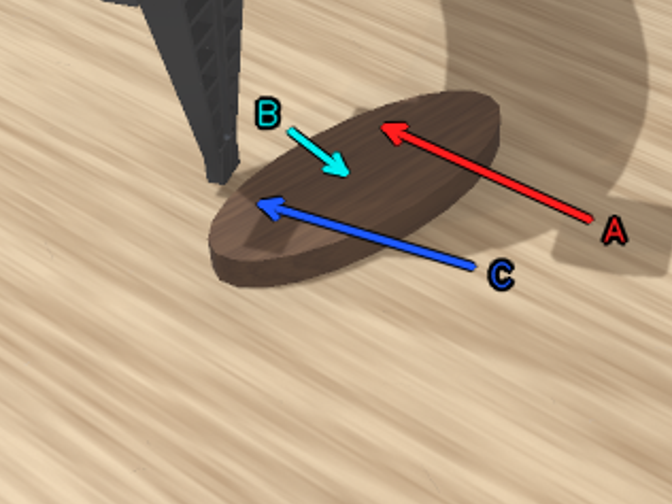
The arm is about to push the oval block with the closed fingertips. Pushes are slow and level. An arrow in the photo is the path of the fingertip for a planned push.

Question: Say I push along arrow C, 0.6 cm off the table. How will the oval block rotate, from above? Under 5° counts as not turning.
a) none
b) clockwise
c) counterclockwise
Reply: b
